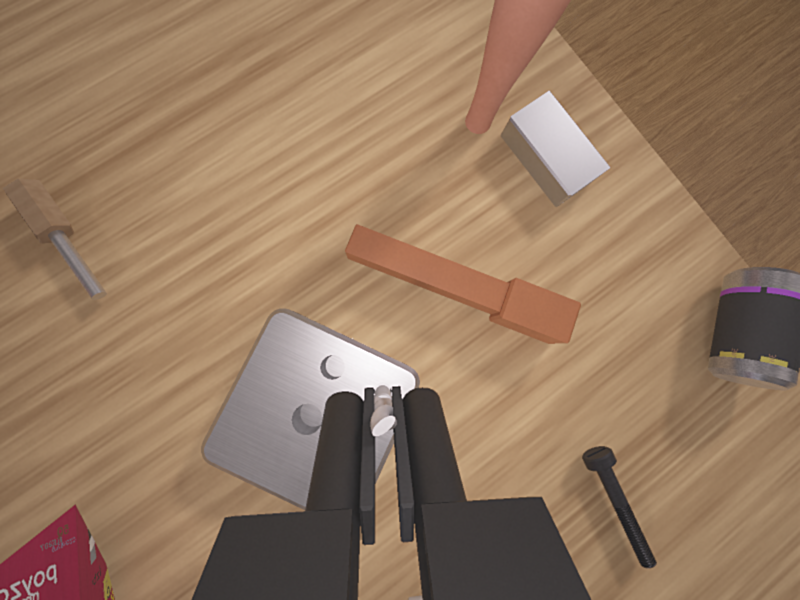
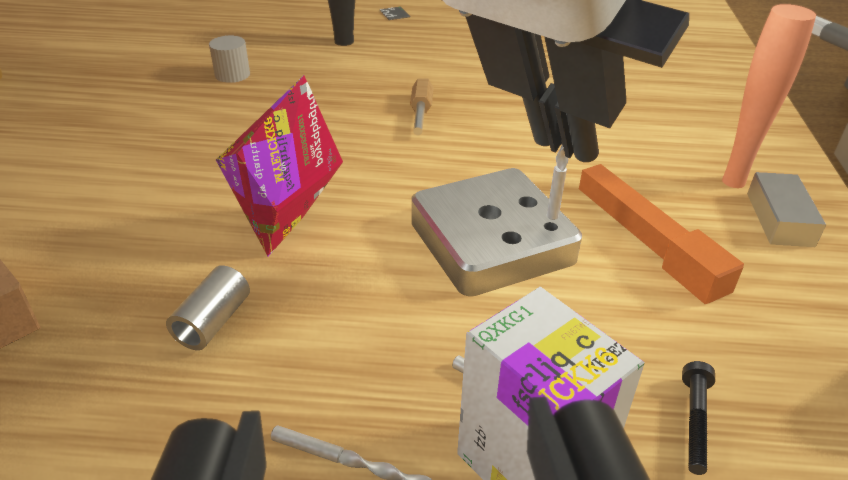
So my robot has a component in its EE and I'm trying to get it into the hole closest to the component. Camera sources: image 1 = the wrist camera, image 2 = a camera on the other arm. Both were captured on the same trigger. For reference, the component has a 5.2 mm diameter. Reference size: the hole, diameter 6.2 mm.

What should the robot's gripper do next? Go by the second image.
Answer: It's lined up and straight, so push it straight in.
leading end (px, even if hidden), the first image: (382,392)
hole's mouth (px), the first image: (382,391)
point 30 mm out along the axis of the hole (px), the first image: (383,403)
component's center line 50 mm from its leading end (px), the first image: (383,419)
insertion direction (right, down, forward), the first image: [-0.05, 0.12, 0.99]
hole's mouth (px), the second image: (550,226)
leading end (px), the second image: (552,217)
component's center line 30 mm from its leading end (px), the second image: (562,158)
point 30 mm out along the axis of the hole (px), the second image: (560,169)
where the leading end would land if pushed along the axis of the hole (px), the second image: (550,226)
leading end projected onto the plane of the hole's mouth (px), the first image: (382,390)
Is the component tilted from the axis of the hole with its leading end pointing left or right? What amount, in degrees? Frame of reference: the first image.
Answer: 0 deg
